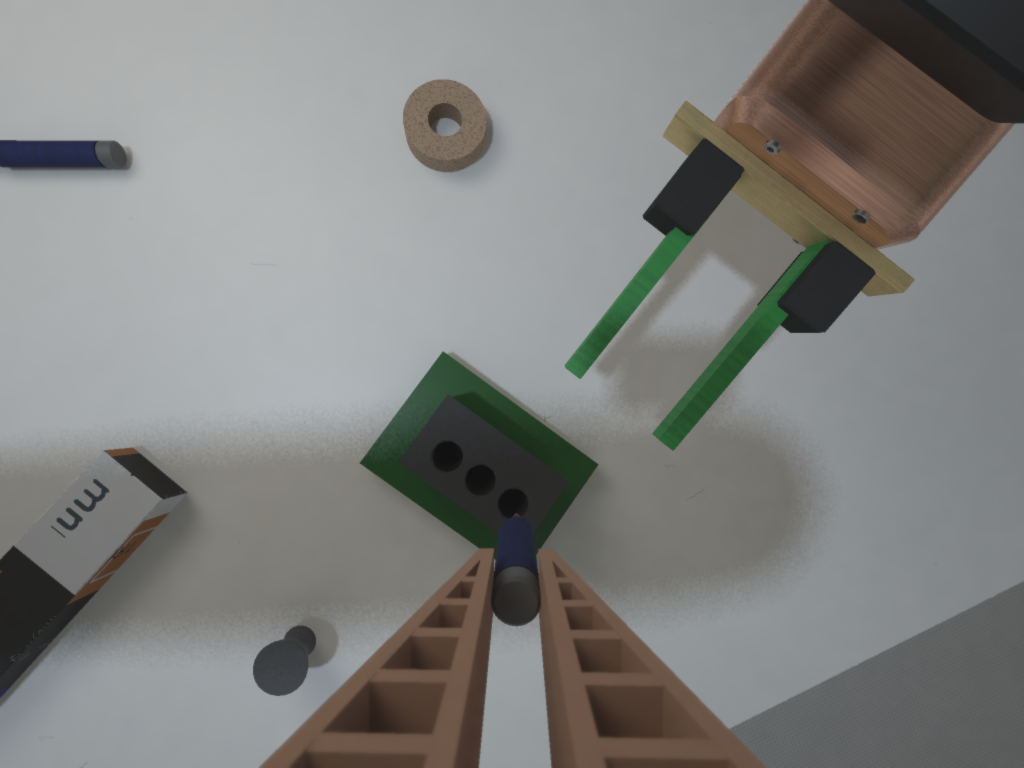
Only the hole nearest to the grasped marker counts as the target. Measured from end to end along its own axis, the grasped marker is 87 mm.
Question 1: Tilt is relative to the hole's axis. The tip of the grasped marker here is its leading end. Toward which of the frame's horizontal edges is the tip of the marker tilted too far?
Toward the top edge
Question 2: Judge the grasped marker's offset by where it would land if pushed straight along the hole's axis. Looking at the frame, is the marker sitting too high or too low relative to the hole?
Too low
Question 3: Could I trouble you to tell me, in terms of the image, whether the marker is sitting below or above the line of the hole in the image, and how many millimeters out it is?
Below, 2.3 mm
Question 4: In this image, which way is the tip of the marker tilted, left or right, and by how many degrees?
Right, 6 degrees
